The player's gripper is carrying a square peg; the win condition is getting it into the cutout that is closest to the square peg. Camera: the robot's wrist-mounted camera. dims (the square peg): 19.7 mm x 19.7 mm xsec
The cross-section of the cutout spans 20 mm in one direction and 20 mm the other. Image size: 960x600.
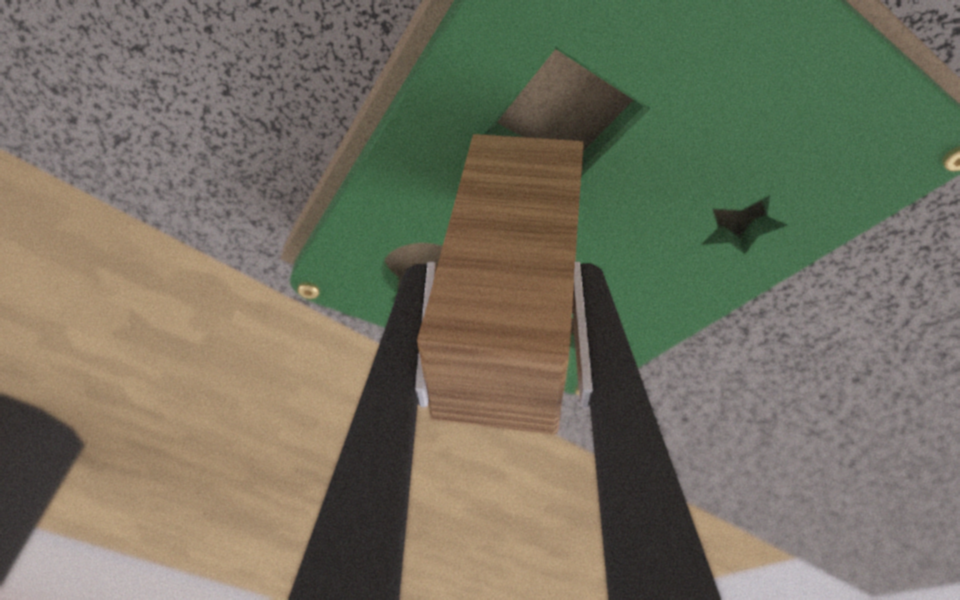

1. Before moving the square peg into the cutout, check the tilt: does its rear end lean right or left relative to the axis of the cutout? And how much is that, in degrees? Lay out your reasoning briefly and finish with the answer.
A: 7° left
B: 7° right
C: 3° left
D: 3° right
Tip at (526, 179)
30 mm back along its center line: (507, 295)
If it were straight, that would be at (530, 305)
The difference has a component of 21.3 px left
At about 6.22 px/mm, that's 21.3 / 6.22 = 3.4 mm
Its rear end leans asin(3.4 / 30) = 7° that way, so its tip points right
Answer: A
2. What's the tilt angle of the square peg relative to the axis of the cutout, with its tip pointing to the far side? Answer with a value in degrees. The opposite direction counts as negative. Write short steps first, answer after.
If it were straight, the square peg would be seen about 42° from end-on
It's seen about 38° from end-on
Its rear end leans 42 - 38 = 4° to the near side, so its tip points to the far side
Answer: 4
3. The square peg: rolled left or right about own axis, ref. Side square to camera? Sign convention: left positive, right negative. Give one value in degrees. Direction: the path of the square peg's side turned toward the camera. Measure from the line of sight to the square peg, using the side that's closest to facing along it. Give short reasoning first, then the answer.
Across its tip, its midline runs from (479, 176) to (574, 183)
Square to the camera, that would run from (479, 172) to (573, 186)
So it's rolled about 5° left
Answer: 5
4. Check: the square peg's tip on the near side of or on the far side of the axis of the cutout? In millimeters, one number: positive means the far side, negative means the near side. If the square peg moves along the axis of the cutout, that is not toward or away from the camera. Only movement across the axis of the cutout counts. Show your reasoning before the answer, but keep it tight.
Tip at (526, 179), cutout at (565, 122)
Gap along the axis ≈ 4.0 mm
Pushed straight in, it lands at (525, 166)
Its miss has a component of 40.0 px to the far side
Scale that way ≈ 4.26 px/mm
Offset = 40.0 / 4.26 = 9.4 mm
Answer: 9.4
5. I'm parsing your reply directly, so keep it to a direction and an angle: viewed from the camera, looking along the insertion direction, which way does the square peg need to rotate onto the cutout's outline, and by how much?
clockwise 34°
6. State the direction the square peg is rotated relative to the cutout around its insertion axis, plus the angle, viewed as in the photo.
counterclockwise, 34°
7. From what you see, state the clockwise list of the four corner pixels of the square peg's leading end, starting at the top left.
(478, 135), (578, 142), (570, 219), (480, 212)
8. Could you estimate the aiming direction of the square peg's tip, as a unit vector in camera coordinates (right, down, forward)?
[0.15, -0.74, 0.65]
